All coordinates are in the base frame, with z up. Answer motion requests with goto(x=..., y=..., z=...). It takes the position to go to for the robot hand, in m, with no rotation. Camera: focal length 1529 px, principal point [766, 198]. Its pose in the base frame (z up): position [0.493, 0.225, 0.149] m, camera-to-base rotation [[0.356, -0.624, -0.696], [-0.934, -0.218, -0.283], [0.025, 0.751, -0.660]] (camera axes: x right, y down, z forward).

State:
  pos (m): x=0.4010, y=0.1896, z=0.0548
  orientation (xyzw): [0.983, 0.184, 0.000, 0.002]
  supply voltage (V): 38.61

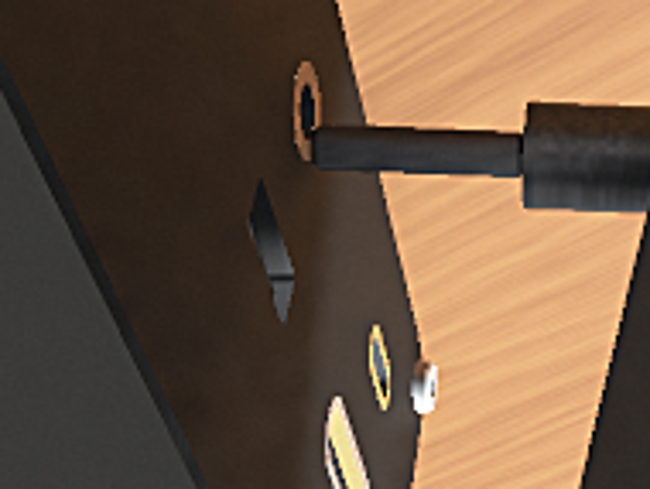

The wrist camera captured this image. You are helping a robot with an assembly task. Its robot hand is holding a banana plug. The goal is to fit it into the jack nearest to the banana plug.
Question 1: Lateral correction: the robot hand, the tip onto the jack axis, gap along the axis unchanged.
goto(x=0.4036, y=0.1905, z=0.0533)

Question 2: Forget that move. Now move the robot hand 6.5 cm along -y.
goto(x=0.4010, y=0.1246, z=0.0548)
